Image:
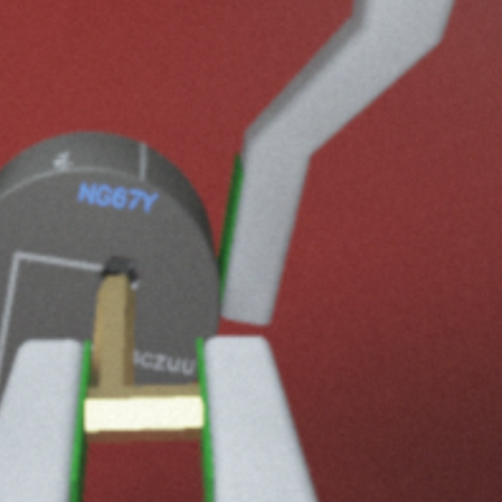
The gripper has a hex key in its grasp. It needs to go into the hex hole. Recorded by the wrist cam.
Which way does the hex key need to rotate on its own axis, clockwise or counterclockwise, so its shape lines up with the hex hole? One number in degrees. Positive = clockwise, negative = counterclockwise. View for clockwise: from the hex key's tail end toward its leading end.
10

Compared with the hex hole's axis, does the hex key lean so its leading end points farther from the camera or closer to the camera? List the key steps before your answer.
If it were straight, the hex key would be seen about 28° from end-on
It's seen about 25° from end-on
Its tail end leans 28 - 25 = 3° closer to the camera, so its leading end points farther from the camera
Answer: Farther

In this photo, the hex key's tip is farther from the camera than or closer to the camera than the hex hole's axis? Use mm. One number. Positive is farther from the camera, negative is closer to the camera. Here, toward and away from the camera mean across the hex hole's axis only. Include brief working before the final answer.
Leading end at [116, 291], hex hole at [119, 277]
Gap along the axis ≈ 7.2 mm
Pushed straight in, it lands at [118, 267]
Its miss has a component of 9.6 px closer to the camera
Scale that way ≈ 6.12 px/mm
Offset = 9.6 / 6.12 = 1.6 mm
Answer: -1.6

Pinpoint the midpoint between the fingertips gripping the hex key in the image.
[144, 372]

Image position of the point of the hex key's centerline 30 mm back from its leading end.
[111, 406]

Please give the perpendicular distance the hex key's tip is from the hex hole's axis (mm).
1.6 mm
